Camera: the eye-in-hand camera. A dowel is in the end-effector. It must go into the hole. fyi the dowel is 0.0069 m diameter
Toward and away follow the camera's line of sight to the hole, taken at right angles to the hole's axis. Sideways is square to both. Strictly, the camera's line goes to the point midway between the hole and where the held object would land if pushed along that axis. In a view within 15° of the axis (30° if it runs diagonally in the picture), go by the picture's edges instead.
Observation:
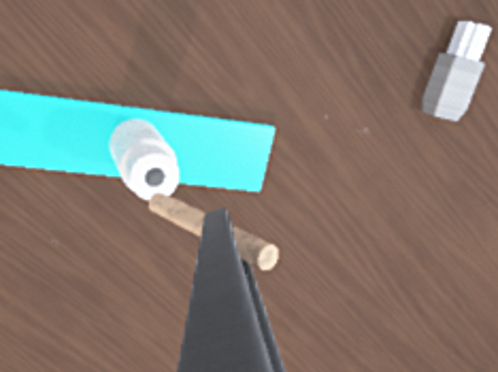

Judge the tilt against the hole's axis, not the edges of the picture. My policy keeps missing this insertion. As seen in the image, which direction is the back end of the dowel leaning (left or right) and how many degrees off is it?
Right, 21 degrees
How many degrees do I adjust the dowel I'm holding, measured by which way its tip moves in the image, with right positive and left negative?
21°
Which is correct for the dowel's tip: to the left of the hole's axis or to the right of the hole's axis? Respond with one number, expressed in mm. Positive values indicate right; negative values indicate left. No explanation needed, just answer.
-3.5
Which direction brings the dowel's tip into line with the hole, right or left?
Right
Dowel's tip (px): (157, 201)
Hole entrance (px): (155, 177)
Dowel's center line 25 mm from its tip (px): (204, 225)
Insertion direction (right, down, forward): [-0.17, -0.30, 0.94]
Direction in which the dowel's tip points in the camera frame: [-0.52, -0.21, 0.83]
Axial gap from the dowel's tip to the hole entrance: 19.5 mm
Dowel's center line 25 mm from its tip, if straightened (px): (175, 234)
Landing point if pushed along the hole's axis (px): (146, 181)
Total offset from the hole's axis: 3.5 mm
